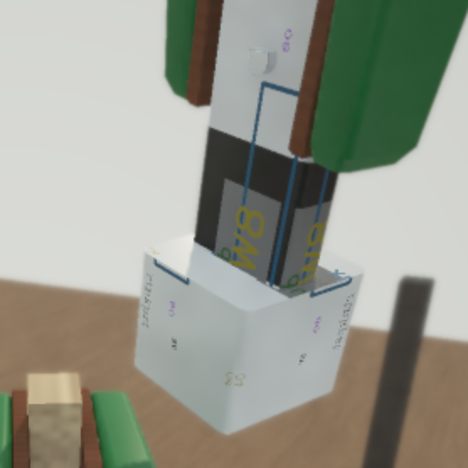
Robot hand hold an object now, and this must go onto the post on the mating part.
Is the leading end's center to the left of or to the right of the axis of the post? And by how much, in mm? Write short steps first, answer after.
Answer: Leading end at (230, 377), post at (54, 388)
Gap along the axis ≈ 1.2 mm
Pushed straight on, it lands at (228, 385)
Its miss has a component of 173.7 px right
Scale that way ≈ 8.09 px/mm
Offset = 173.7 / 8.09 = 21.5 mm
So: Right, 21.5 mm

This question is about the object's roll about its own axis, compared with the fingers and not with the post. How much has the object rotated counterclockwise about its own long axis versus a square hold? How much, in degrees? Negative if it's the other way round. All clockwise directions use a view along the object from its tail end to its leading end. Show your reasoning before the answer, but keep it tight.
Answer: Across its leading end, its midline runs from (184, 346) to (282, 414)
Square in the fingers, that would run from (191, 343) to (274, 416)
So it's rolled about 7° counterclockwise
So: 7

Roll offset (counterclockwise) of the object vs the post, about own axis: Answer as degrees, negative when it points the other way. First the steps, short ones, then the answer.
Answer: Across its leading end, its midline runs from (184, 346) to (282, 414)
Matched to the post, that would run from (215, 340) to (247, 420)
So it's rolled about 29° counterclockwise
So: 29
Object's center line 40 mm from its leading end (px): (293, 20)
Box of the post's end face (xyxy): [27, 372, 82, 403]
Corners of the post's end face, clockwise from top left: (27, 373), (78, 372), (82, 402), (28, 403)
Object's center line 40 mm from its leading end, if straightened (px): (295, 21)
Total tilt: 0 deg
